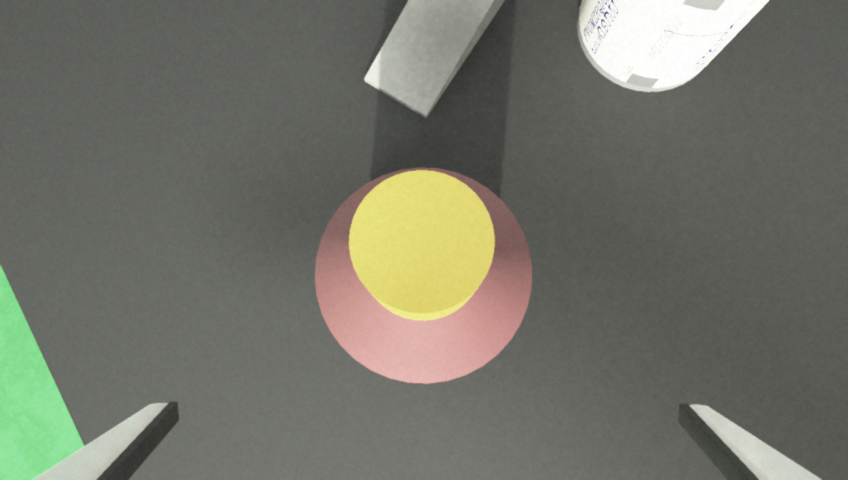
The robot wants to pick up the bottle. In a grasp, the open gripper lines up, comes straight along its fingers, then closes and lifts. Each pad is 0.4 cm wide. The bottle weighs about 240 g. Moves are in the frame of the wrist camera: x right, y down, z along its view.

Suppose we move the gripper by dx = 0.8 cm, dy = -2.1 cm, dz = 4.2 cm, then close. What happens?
It's held firmly, and lifts cleanly.

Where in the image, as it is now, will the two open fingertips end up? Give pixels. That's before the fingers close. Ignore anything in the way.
[264, 297] and [646, 298]
